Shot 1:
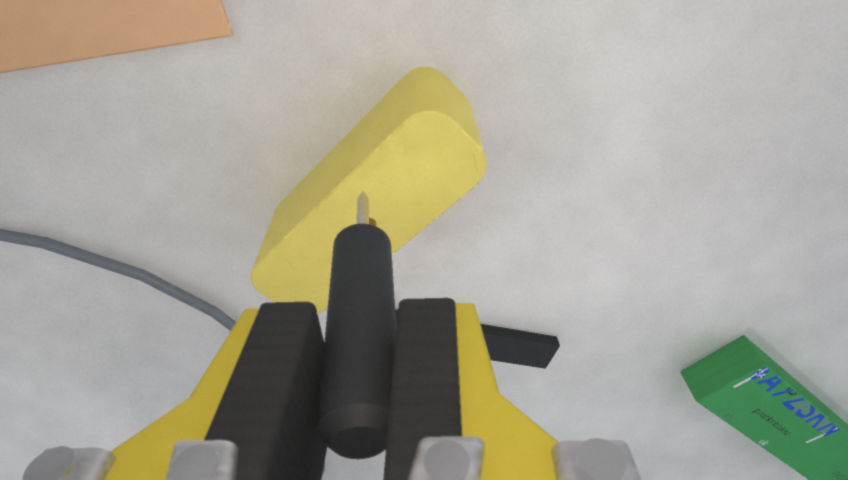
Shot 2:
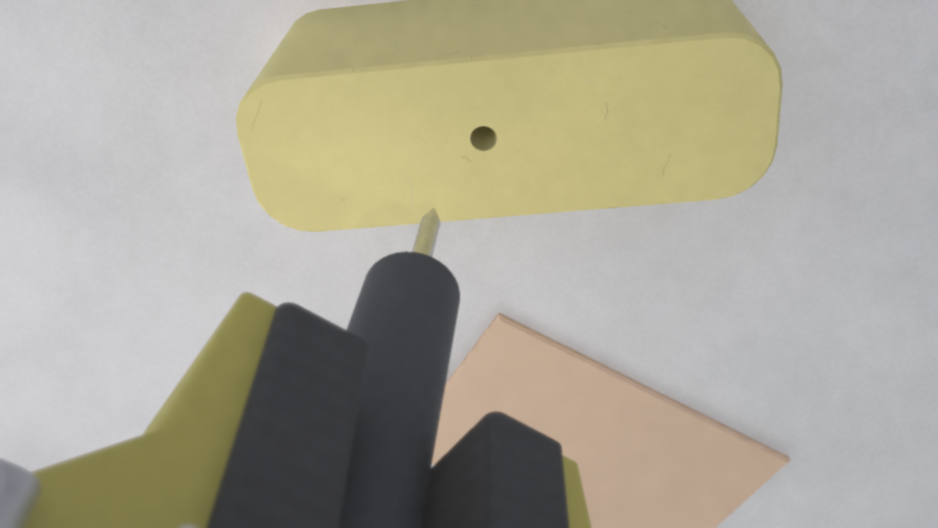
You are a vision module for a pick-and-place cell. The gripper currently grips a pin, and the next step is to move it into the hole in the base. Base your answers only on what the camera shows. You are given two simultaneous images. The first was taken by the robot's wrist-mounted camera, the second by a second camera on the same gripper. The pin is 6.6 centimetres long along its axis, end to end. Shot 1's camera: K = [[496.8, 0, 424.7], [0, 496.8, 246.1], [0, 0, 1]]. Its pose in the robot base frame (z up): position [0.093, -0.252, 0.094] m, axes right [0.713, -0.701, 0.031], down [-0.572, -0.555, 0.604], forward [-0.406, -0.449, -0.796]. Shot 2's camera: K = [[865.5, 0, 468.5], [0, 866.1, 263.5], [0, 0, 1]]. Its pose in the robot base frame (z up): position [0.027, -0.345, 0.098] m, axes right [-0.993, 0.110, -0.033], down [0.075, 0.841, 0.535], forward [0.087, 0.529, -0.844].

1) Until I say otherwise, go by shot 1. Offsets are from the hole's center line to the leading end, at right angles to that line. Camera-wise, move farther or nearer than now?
Farther
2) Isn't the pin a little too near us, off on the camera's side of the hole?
Yes
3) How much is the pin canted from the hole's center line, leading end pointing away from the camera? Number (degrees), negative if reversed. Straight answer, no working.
1
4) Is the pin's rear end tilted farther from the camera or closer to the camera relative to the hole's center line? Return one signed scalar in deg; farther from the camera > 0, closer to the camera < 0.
-1
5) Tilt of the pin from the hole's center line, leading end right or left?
Left
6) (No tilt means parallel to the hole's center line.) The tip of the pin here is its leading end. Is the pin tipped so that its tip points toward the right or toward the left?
Its tip points toward the left.
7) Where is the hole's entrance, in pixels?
(369, 223)
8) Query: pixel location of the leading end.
(363, 191)
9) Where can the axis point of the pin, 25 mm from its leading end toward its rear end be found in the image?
(362, 255)
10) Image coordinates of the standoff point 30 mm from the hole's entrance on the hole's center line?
(360, 305)
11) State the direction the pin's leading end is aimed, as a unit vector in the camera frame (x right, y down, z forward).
[-0.09, -0.60, 0.80]
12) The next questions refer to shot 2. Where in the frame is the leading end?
(434, 209)
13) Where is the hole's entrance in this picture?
(483, 138)
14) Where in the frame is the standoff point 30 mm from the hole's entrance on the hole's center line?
(478, 253)
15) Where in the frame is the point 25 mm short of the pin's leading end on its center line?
(408, 306)
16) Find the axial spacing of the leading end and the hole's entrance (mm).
3.2
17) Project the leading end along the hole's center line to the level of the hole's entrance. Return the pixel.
(435, 198)
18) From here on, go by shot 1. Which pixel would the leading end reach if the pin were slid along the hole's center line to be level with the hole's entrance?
(364, 184)
